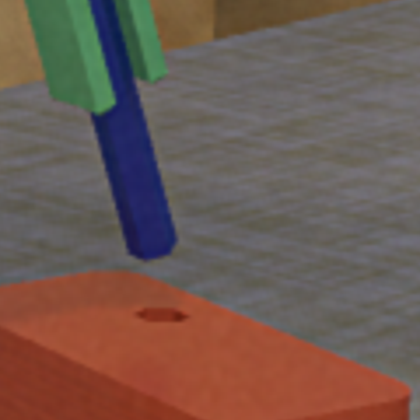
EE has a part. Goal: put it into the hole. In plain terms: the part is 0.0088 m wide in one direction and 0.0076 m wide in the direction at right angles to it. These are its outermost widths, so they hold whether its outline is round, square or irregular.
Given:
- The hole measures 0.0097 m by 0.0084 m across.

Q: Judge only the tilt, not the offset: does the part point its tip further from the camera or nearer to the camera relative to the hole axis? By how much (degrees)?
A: 14° further
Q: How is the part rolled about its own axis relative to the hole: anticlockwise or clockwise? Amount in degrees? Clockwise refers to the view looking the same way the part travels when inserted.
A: Hard to tell from this view: somewhere between 23° clockwise and 9° anticlockwise. I'd look again from closer, or from another side.
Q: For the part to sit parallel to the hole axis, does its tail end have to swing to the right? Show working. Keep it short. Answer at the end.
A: Tip at (153, 248)
20 mm back along its center line: (126, 148)
If it were straight, that would be at (155, 135)
The difference has a component of 29.1 px to the left
At about 5.96 px/mm, that's 29.1 / 5.96 = 4.9 mm
Its tail end leans asin(4.9 / 20) = 14° that way, so its tip points to the right
Answer: yes
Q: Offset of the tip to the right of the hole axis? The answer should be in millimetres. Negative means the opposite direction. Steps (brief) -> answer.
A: Tip at (153, 248), hole at (161, 314)
Gap along the axis ≈ 10.9 mm
Pushed straight in, it lands at (152, 310)
Its miss has a component of 9.6 px to the left
Scale that way ≈ 5.92 px/mm
Offset = 9.6 / 5.92 = 1.6 mm
Answer: -1.6
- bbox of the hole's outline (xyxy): [134, 307, 188, 322]
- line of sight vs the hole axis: 73°
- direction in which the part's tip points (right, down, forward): [0.29, 0.90, 0.33]
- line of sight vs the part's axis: 61°
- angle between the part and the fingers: 0°
